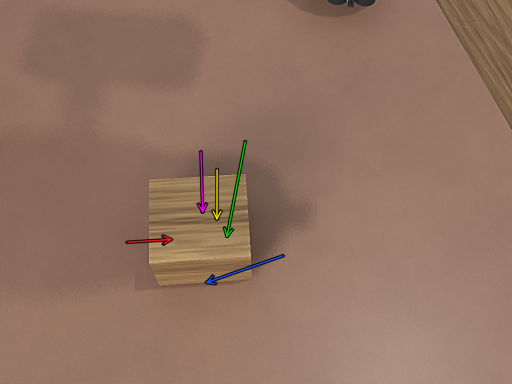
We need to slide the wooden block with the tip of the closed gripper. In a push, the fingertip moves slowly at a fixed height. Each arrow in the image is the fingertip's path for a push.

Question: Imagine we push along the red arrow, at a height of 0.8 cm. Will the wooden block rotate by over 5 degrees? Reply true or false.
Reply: false

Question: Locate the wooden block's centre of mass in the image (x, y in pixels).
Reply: (201, 230)
